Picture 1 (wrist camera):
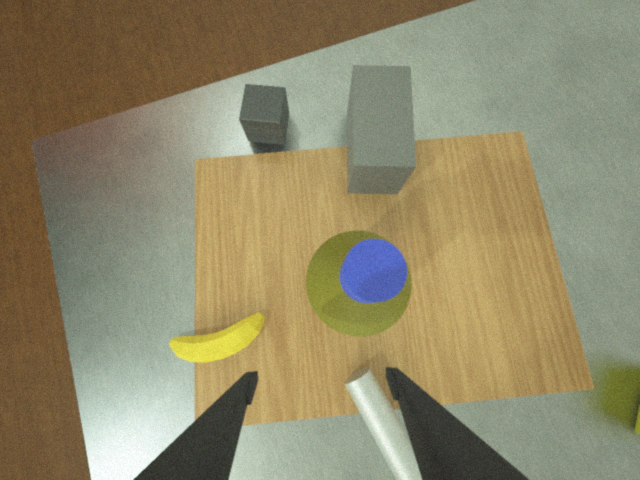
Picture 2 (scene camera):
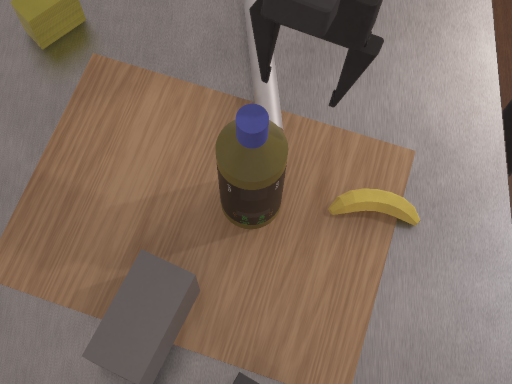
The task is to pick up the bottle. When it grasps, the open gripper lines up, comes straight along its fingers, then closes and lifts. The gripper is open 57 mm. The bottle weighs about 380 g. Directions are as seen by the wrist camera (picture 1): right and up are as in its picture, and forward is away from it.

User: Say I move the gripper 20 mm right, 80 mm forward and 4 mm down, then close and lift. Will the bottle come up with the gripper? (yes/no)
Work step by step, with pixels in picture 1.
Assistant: Open fingertips: (309, 330) and (388, 328)
Their height above the table: 102 mm
Way in: clear.
The fingers overlap it by 10 mm from their tips.
They meet a corner or a slope.
That's too steep for friction to hold.
Answer: no
